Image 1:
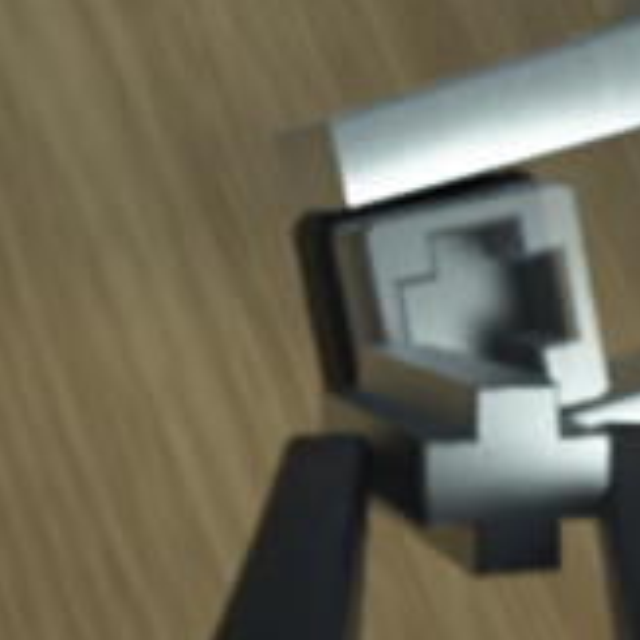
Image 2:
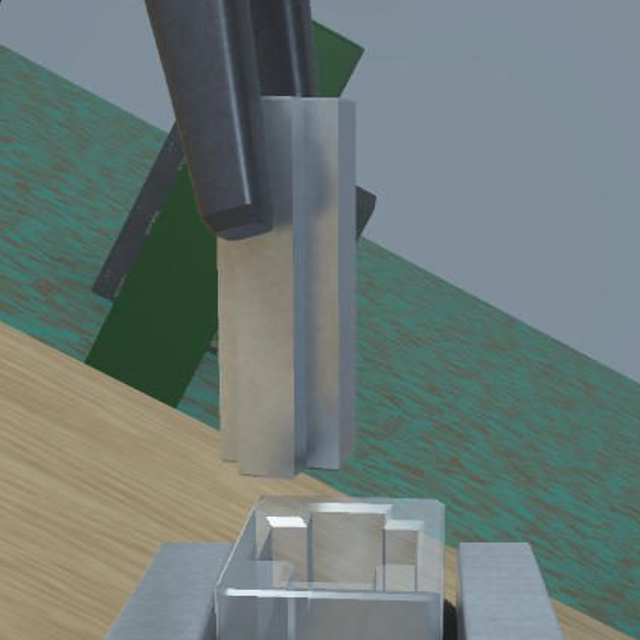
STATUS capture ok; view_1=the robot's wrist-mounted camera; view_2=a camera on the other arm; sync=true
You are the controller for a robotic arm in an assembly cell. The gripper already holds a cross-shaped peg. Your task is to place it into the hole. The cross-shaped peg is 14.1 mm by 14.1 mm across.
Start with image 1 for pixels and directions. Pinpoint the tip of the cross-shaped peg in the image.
[394, 420]

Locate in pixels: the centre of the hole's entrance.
[489, 312]

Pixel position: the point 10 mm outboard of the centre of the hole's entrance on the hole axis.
[525, 316]

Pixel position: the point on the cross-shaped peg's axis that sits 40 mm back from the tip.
[514, 479]

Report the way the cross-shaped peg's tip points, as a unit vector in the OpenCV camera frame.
[-0.21, -0.13, 0.97]

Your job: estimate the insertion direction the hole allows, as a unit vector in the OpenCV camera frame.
[-0.28, -0.12, 0.95]

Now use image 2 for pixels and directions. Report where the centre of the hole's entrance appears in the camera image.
[339, 539]

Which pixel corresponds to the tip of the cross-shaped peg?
[288, 458]

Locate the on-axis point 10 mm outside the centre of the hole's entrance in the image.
[338, 448]

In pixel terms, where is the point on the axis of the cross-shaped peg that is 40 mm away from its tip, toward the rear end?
[286, 108]

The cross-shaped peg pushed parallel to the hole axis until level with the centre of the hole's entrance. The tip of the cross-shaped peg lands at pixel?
[289, 488]

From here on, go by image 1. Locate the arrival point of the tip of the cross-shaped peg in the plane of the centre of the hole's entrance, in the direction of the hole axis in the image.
[383, 416]

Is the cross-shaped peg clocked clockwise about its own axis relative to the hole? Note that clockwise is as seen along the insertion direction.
Yes

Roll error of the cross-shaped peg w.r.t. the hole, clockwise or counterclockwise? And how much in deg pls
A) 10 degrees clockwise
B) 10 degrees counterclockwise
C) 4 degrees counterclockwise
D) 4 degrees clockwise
A

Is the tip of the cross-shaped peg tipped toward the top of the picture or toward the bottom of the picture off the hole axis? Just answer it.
Up

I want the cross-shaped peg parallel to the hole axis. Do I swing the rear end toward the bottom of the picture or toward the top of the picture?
Up

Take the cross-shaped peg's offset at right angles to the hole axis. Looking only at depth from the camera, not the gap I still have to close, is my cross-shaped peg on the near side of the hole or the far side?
It's on the near side.

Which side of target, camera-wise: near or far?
Near.

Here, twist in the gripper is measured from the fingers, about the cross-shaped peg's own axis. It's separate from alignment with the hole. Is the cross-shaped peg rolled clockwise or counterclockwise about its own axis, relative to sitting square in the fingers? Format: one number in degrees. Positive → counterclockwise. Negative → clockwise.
-2

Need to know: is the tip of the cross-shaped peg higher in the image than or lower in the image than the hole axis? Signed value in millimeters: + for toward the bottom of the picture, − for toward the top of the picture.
11.8

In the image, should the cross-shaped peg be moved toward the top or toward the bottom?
Top

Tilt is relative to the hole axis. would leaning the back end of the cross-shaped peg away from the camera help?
yes

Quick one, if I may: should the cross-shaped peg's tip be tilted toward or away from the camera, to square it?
Toward
